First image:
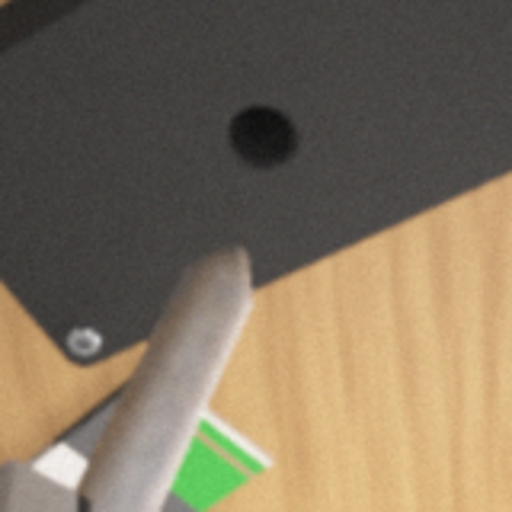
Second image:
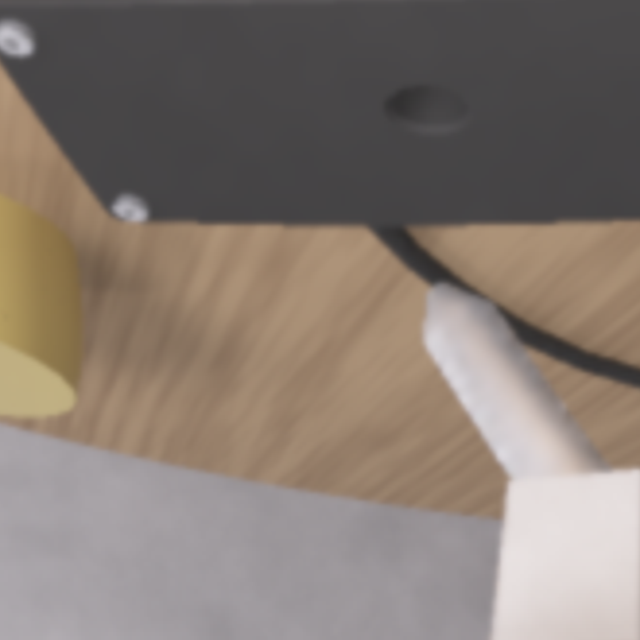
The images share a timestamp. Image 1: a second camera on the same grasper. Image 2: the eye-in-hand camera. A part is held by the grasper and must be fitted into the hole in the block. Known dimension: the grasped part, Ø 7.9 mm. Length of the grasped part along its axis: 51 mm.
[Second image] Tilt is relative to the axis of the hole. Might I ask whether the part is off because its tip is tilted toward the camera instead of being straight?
No
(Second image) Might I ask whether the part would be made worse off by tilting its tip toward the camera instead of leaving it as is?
No
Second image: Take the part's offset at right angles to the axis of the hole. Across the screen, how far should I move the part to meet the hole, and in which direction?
2 mm to the left
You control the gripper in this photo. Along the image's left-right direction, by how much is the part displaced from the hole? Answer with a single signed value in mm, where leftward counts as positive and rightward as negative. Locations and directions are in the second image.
-2 mm
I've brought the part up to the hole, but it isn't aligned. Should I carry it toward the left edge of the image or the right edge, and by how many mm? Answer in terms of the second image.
The left edge, 2 mm
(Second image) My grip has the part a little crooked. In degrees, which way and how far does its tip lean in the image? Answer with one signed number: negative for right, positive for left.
29.8°
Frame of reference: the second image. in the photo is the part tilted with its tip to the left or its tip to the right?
left
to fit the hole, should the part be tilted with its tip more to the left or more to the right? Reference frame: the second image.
right
